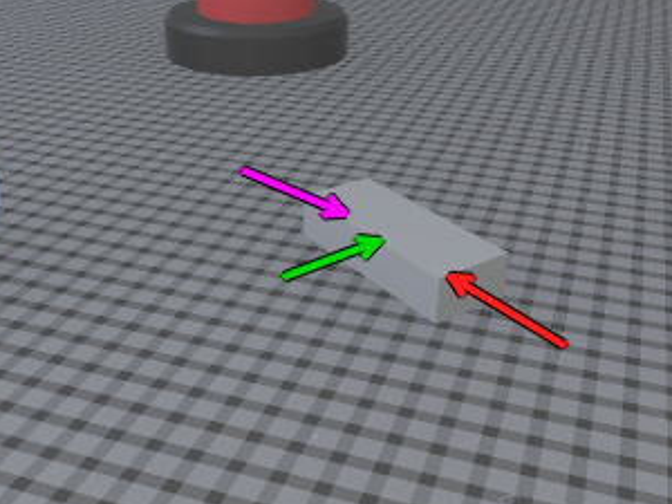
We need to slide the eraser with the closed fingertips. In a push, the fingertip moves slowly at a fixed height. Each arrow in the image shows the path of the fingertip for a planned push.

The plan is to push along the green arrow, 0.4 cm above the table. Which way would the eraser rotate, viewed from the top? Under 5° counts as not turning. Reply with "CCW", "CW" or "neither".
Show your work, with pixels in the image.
The push goes from (285, 276) to (378, 241).
In the image, it goes mostly right.
The center of mass is at (398, 243). Projected to the push's height, it's at (398, 249).
The push's line passes above the center of mass.
Pushing right, above the center of mass, turns it clockwise.
Answer: CW
